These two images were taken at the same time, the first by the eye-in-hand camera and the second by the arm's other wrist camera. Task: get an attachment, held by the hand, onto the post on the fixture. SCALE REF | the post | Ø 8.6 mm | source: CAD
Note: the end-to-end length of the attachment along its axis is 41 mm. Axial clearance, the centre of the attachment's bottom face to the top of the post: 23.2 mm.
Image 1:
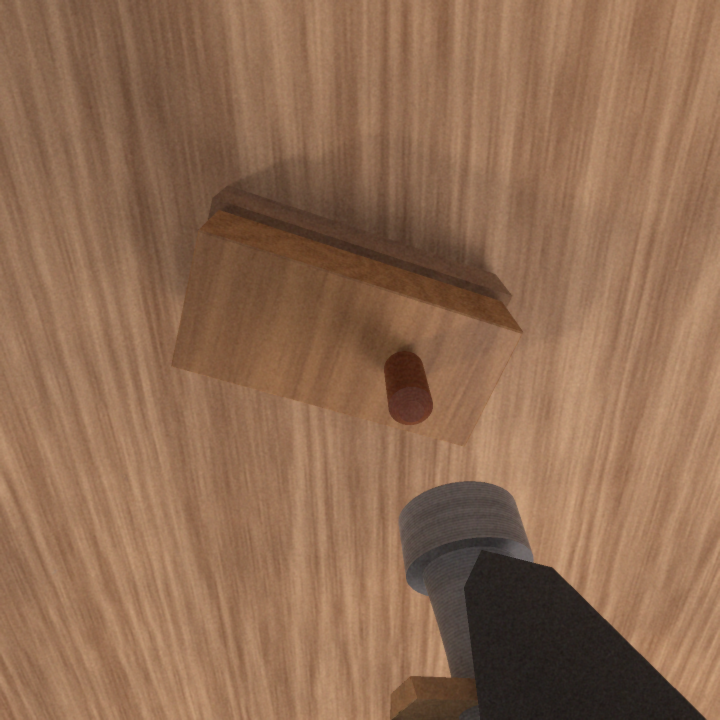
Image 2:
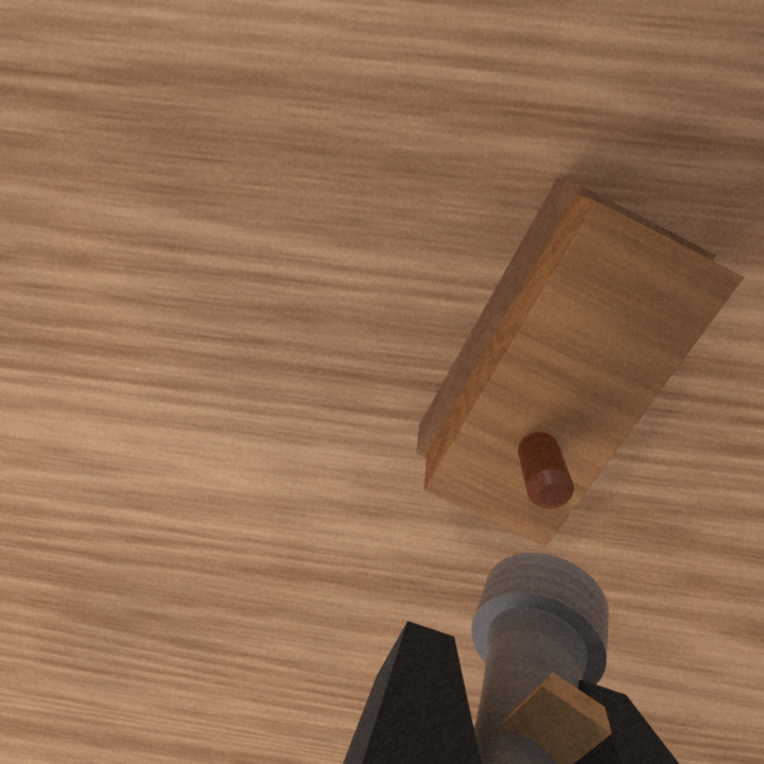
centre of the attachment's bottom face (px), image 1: (456, 514)
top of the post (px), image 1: (411, 411)
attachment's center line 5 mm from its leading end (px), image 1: (463, 544)
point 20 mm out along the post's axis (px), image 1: (424, 481)
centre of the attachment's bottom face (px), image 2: (544, 601)
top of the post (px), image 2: (552, 494)
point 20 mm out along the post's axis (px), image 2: (574, 567)
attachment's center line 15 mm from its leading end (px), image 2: (529, 682)
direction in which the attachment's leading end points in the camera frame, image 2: [0.37, -0.37, 0.85]
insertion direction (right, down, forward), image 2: [0.11, -0.37, 0.92]
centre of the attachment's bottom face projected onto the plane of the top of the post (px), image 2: (525, 512)
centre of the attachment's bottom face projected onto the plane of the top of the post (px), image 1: (435, 429)
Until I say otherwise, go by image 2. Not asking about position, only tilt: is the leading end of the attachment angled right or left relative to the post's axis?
right
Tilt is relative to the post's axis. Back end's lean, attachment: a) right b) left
b
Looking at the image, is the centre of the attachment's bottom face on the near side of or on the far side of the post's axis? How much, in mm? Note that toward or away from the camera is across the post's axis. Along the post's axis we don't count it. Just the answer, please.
far side, 2.7 mm
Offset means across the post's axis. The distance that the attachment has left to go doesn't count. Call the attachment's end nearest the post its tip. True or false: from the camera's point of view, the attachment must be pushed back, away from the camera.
False
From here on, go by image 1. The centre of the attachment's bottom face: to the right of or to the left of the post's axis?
right
